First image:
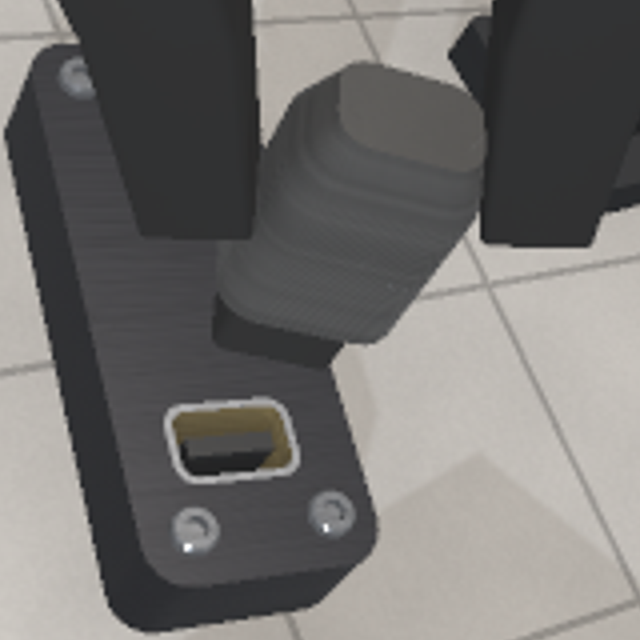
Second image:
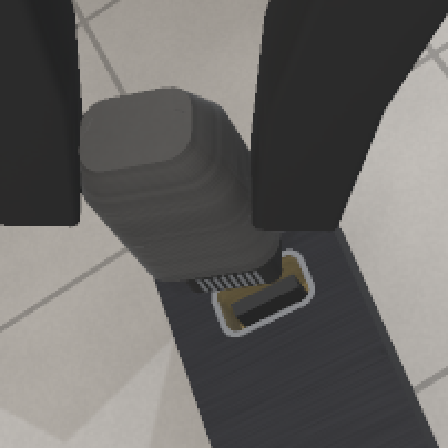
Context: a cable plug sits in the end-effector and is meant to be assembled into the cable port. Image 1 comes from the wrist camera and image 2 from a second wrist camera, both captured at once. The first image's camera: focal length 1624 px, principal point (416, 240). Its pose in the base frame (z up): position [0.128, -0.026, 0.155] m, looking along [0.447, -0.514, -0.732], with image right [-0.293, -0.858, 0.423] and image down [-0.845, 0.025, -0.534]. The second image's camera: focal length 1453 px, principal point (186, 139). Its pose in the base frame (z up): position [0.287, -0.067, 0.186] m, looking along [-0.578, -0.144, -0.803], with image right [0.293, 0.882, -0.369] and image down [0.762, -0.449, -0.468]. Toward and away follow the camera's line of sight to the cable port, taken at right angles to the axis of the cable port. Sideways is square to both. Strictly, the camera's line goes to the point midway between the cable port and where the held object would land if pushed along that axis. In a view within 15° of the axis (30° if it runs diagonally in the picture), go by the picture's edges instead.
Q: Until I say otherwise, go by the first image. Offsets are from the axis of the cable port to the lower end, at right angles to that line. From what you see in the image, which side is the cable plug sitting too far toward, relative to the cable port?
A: The left
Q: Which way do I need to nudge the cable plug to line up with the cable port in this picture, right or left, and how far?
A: Right, 3.4 mm
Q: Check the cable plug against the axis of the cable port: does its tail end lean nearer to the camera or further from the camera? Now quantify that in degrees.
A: 1° nearer
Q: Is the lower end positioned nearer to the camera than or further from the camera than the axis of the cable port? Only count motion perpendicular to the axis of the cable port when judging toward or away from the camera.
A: Further
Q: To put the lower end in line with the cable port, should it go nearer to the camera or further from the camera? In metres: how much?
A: 0.0018 m nearer
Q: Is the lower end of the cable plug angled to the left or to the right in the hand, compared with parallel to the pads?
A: Left
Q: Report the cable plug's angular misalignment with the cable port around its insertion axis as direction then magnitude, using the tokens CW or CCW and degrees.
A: CW 19
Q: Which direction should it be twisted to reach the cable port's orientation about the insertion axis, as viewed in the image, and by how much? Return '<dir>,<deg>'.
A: counterclockwise,19
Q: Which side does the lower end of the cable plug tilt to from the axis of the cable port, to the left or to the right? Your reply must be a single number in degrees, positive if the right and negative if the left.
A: 2
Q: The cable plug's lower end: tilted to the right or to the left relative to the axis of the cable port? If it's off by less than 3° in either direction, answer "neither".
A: neither
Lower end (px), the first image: (272, 329)
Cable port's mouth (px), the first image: (232, 440)
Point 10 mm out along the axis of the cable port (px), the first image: (267, 395)
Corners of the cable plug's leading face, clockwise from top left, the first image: (214, 286), (332, 312), (330, 373), (209, 348)
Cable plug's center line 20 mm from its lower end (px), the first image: (346, 217)
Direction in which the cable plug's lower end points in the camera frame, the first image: [-0.39, 0.54, 0.75]
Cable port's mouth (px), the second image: (262, 293)
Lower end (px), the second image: (236, 263)
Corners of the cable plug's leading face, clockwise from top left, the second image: (190, 245), (281, 231), (283, 282), (190, 295)
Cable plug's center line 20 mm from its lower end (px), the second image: (182, 192)
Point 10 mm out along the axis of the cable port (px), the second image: (237, 264)
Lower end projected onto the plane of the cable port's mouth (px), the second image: (278, 312)
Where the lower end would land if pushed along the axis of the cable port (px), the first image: (215, 408)
